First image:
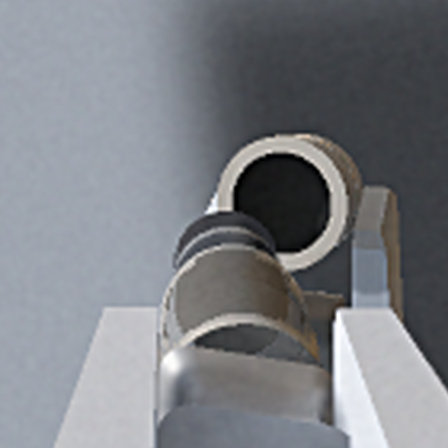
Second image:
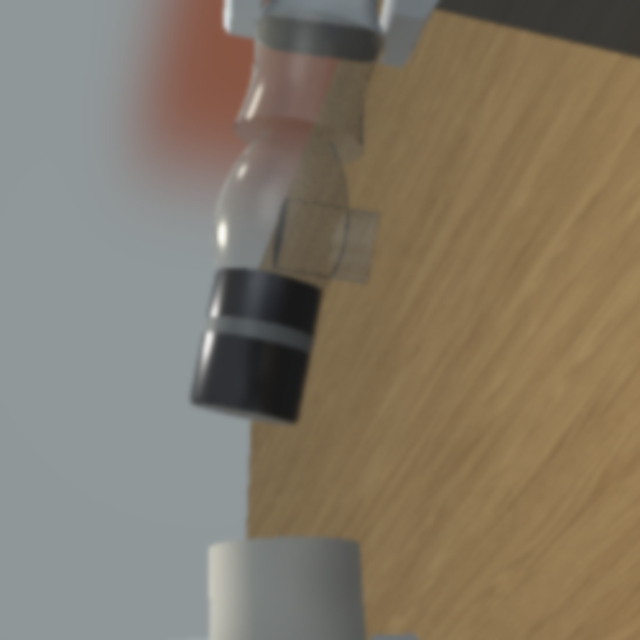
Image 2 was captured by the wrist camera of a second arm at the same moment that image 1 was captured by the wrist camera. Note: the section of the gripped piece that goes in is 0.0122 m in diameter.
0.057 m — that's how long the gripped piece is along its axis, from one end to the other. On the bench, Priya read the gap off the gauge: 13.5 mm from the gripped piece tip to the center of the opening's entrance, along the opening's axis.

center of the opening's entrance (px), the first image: [281, 203]
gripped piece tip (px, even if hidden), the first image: [226, 261]
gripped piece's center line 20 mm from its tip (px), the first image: [233, 317]
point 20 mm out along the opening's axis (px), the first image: [254, 213]
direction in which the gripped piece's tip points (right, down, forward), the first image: [0.01, -0.03, 1.00]
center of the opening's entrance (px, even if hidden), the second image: [283, 546]
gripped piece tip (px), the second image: [242, 414]
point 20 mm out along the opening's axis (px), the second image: [276, 372]
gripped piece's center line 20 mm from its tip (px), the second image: [278, 239]
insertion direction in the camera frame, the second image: [0.02, 0.94, -0.33]
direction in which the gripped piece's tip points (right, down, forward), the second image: [-0.20, 0.97, -0.16]
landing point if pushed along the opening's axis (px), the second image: [247, 540]
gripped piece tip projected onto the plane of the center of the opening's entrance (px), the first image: [246, 250]
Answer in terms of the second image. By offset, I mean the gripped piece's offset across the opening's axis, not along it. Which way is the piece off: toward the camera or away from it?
Toward the camera, 6.4 mm.
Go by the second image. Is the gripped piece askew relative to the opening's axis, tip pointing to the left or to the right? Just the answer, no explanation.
left
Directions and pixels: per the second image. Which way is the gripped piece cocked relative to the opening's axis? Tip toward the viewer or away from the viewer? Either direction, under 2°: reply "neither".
away
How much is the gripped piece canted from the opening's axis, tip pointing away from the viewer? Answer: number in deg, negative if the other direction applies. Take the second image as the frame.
9.5
